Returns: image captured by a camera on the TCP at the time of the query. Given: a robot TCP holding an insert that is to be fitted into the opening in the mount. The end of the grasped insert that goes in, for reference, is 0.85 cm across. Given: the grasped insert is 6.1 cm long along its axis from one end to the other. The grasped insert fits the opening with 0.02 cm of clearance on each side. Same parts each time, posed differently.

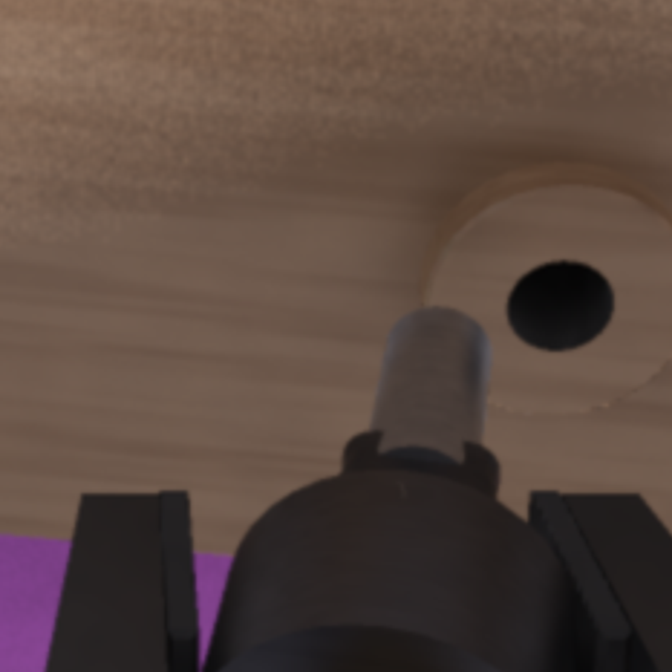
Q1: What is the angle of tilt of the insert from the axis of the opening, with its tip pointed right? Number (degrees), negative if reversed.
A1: 9
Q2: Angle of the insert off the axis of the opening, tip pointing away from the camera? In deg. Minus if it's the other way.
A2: 4
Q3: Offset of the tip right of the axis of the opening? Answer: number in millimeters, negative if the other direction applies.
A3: -10.3
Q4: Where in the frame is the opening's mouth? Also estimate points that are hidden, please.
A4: [560, 306]
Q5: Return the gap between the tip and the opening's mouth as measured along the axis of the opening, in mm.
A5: 7.9 mm

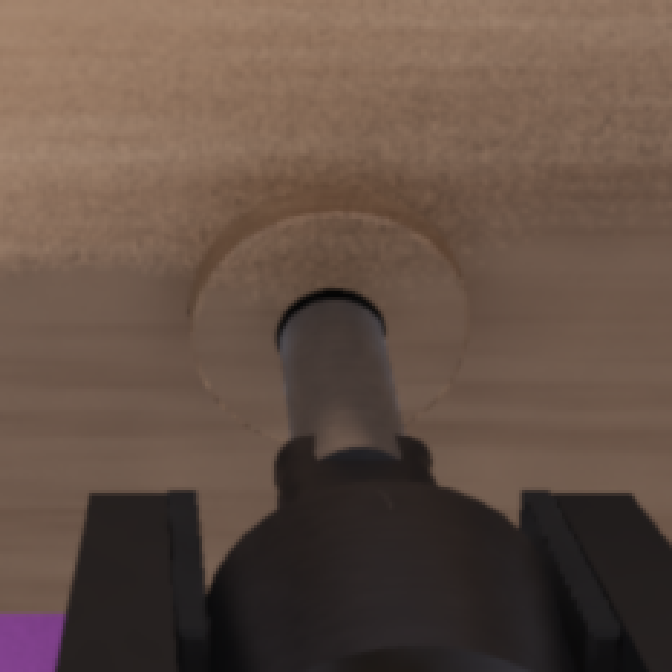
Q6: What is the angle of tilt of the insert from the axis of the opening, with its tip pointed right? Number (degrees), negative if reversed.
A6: 0
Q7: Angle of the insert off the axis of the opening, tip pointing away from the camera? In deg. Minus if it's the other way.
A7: 0
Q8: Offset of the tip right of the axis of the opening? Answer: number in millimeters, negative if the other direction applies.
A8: 0.0
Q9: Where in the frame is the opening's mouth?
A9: [330, 335]
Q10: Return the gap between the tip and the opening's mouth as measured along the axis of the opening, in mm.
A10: 1.0 mm

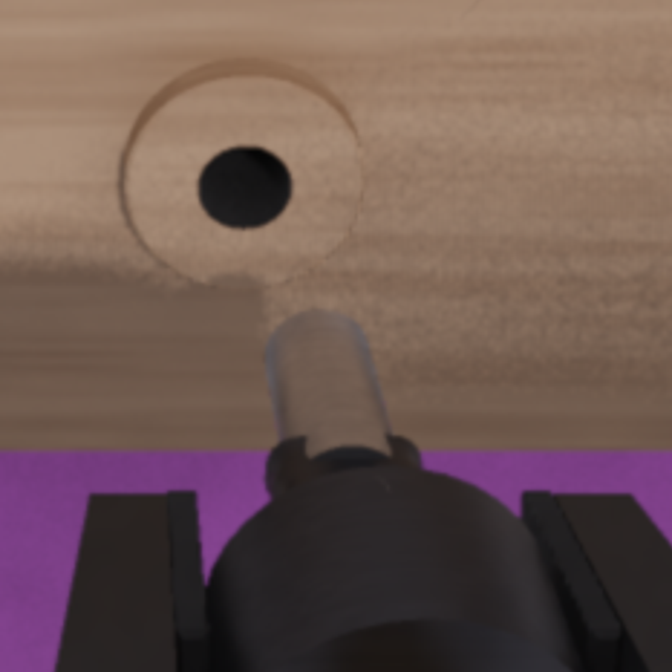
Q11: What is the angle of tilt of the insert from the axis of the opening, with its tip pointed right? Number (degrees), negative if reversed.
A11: -2
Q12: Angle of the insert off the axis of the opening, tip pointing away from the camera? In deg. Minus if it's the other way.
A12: 2
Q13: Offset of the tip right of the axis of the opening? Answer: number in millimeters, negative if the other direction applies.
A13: 4.2
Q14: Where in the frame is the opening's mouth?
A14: [244, 188]
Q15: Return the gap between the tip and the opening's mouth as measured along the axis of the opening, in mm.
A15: 29.6 mm
